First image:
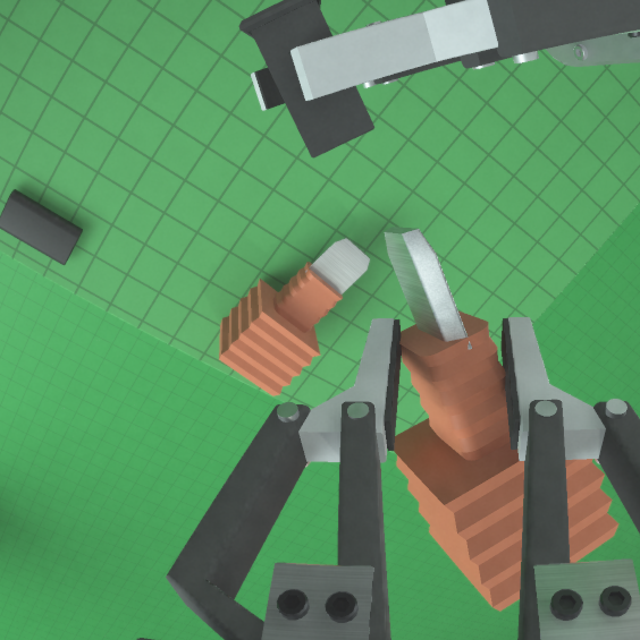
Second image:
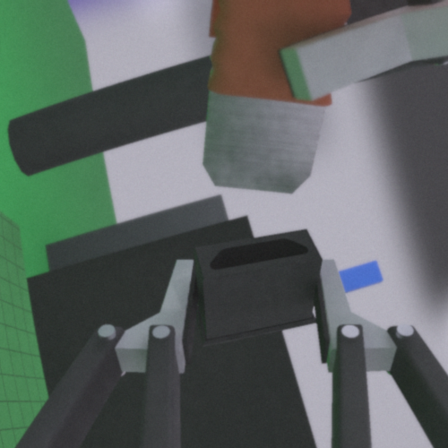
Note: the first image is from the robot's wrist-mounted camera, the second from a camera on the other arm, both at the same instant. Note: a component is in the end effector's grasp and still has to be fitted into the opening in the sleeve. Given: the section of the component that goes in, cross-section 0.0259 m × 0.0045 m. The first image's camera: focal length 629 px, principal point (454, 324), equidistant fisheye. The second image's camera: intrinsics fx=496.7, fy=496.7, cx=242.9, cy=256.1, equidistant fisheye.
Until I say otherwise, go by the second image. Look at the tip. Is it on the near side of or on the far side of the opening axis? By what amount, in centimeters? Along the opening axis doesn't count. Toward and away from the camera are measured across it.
Near side, 0.34 cm
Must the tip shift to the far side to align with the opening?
Yes
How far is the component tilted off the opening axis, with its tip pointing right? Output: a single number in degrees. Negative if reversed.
-6
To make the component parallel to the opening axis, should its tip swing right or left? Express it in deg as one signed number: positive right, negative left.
6
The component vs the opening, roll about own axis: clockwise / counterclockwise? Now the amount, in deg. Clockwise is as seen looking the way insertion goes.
Clockwise, 15°
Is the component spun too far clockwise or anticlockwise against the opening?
clockwise
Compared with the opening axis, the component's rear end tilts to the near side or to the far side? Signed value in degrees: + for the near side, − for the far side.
-6
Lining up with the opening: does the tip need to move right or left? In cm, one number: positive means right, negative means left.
0.19
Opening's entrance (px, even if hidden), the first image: (340, 135)
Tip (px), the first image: (398, 230)
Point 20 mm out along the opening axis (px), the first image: (378, 215)
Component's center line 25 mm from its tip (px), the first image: (436, 325)
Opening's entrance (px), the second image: (258, 252)
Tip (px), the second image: (253, 186)
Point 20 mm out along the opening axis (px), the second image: (260, 197)
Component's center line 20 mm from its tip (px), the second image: (265, 112)
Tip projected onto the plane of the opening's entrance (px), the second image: (250, 260)
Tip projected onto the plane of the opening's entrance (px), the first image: (351, 129)
